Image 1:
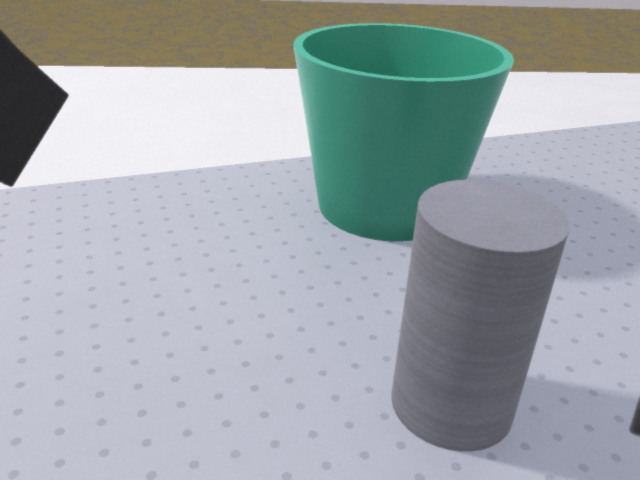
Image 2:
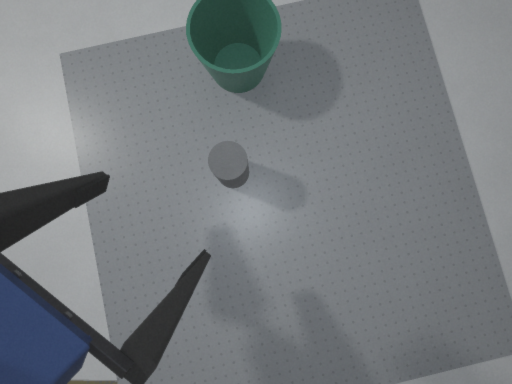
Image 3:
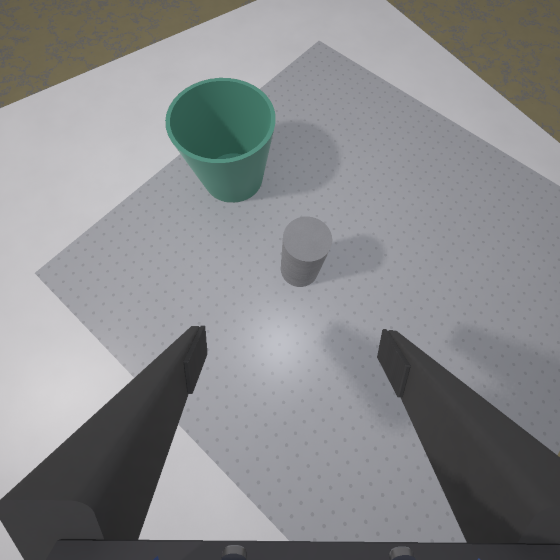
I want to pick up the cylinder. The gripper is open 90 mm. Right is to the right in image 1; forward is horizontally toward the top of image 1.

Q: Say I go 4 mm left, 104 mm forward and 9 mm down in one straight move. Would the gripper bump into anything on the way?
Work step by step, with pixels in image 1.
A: Path of the gripper's tip: [278, 220] to [286, 65]
Height above the table: 91 mm to 82 mm
Nothing is in the way.
Answer: No
